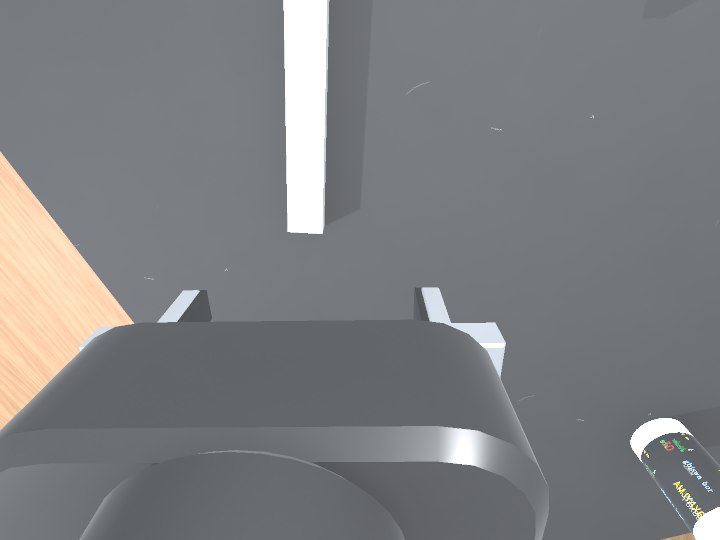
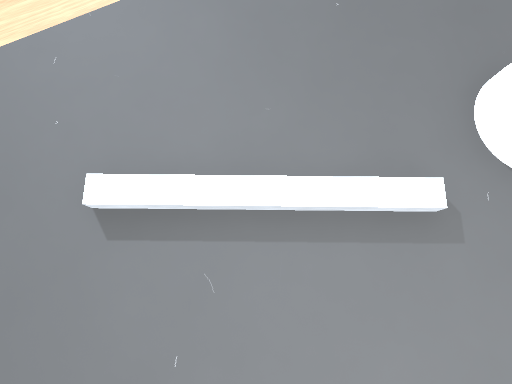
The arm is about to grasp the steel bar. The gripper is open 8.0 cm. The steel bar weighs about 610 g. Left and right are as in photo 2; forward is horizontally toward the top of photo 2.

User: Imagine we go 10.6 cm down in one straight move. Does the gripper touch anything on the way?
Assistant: No
